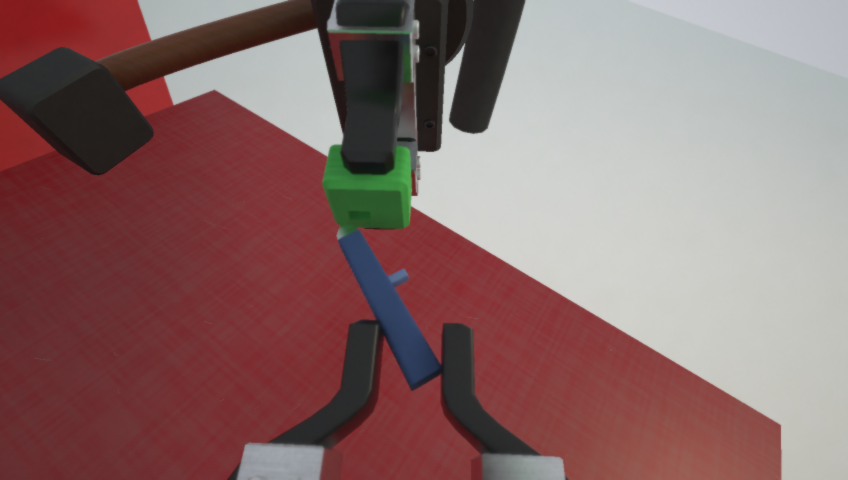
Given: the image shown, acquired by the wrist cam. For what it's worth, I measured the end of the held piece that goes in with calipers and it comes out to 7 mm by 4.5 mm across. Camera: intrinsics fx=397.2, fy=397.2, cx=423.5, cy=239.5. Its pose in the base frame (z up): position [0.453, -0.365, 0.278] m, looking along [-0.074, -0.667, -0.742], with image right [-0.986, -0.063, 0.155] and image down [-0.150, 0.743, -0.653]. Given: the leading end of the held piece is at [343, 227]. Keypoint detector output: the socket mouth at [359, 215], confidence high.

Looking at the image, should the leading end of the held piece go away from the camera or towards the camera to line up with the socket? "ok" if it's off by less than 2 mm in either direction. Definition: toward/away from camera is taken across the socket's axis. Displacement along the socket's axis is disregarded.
Towards
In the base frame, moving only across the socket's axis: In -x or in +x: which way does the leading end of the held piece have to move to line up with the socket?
-x
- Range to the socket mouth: 13.2 cm
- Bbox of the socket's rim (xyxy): [347, 210, 371, 219]
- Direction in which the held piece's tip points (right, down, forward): [-0.49, -0.75, 0.44]
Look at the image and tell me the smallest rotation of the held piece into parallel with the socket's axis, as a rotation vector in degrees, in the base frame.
[-4, -6, -30]
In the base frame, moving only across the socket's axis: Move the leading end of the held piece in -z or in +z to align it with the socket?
+z
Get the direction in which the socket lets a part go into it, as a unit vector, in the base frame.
[0.06, -0.98, 0.19]
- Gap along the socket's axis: 0.39 cm
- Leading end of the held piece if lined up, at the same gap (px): [358, 225]
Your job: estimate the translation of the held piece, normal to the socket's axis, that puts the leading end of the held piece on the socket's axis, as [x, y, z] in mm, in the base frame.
[-4.6, 0.2, 2.4]
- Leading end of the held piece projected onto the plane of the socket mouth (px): [345, 217]
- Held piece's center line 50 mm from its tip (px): [418, 364]
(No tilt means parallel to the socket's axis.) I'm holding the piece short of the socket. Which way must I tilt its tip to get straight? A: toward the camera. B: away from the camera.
A
